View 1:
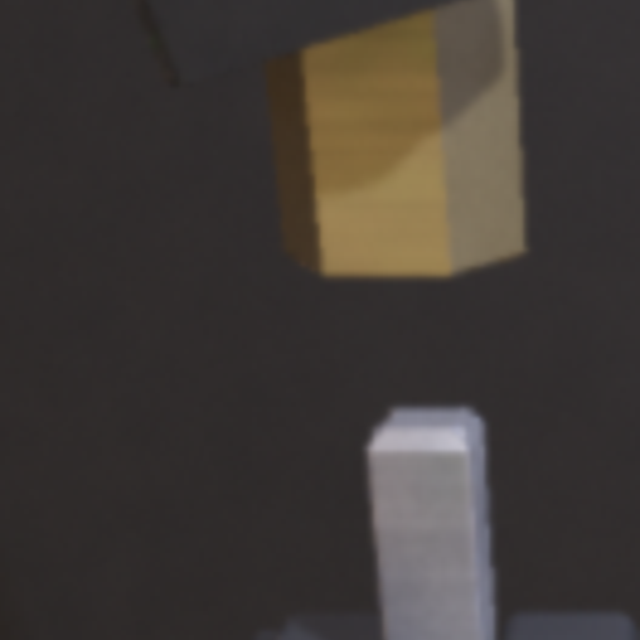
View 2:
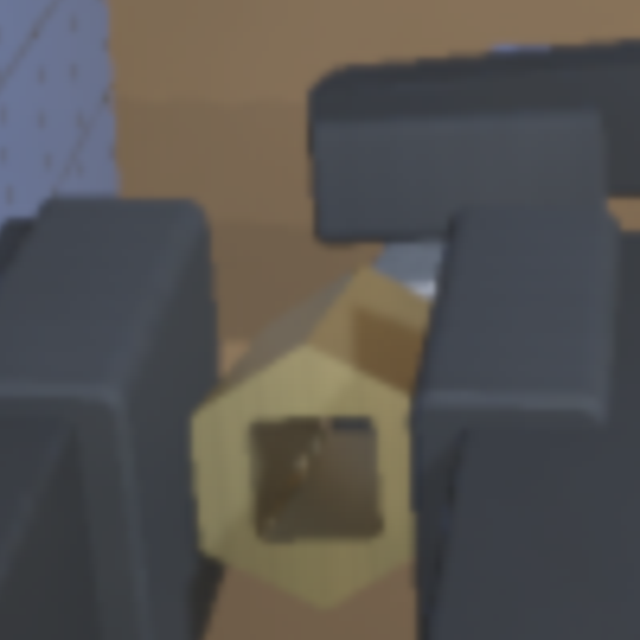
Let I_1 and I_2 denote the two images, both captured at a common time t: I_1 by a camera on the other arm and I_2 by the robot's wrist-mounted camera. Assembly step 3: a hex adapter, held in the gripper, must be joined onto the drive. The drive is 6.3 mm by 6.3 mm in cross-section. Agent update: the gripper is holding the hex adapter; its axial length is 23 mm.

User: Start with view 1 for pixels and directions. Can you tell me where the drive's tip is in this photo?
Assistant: (424, 419)
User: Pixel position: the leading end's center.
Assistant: (405, 256)
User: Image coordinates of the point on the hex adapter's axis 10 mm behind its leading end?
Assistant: (391, 79)
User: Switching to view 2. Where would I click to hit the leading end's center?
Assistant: (371, 378)
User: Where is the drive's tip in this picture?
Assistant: (403, 334)
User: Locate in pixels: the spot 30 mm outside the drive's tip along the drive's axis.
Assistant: (338, 453)
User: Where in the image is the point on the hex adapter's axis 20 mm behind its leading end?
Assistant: (323, 463)
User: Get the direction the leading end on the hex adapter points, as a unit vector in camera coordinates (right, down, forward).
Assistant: [0.02, -0.23, 0.97]
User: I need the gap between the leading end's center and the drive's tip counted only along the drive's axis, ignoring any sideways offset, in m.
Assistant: 0.0098 m
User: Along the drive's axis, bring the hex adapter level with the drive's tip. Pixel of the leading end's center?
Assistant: (390, 344)
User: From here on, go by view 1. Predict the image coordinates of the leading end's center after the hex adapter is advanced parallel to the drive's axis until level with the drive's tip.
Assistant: (417, 415)
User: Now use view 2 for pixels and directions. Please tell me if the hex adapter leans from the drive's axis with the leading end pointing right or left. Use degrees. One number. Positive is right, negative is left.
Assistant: 0
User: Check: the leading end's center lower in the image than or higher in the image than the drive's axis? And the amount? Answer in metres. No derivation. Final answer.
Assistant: lower, 0.0006 m
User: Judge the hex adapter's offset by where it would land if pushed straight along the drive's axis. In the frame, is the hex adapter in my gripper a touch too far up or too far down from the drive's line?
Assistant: down
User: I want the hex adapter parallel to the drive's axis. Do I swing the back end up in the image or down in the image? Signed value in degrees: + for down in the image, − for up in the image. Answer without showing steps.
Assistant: 0
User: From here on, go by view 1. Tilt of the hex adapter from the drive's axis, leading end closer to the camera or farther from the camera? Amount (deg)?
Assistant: 0 degrees
